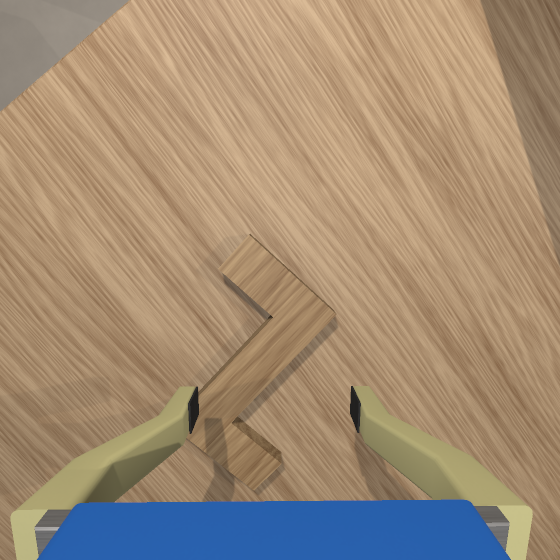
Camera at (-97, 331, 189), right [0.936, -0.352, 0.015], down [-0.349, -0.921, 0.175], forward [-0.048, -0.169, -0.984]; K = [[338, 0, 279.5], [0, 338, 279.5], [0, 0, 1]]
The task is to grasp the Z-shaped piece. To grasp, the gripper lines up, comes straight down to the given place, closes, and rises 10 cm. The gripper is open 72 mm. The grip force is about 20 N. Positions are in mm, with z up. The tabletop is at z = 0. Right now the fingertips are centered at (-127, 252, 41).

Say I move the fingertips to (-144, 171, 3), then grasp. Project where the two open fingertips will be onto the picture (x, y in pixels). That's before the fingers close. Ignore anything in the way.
(237, 489) and (352, 488)

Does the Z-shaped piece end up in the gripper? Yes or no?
No

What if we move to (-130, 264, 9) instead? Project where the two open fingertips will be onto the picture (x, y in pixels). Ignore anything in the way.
(197, 353) and (325, 353)

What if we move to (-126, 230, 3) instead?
(228, 399) and (349, 398)
